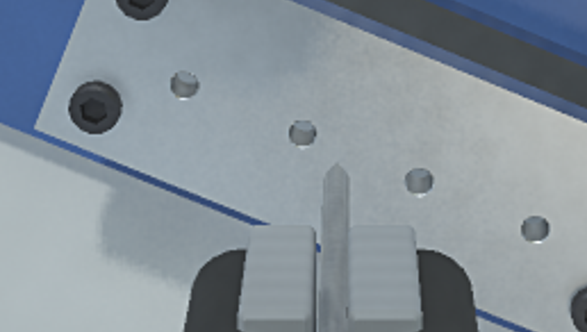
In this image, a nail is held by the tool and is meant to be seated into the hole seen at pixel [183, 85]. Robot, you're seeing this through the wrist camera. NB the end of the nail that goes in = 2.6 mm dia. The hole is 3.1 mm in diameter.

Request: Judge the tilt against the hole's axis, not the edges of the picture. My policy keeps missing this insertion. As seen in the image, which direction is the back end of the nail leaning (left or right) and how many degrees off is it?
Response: Right, 2 degrees
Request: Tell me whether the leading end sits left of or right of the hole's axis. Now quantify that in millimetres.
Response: right, 18 mm
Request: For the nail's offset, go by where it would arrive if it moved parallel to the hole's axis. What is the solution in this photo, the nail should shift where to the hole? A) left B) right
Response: A
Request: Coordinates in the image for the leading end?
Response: (336, 164)
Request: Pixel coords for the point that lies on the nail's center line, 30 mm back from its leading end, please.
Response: (333, 308)
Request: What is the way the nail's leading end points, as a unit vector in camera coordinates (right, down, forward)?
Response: [0.00, -0.25, 0.97]
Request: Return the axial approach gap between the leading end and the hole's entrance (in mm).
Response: 16 mm
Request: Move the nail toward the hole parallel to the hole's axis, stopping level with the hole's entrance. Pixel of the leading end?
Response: (344, 104)
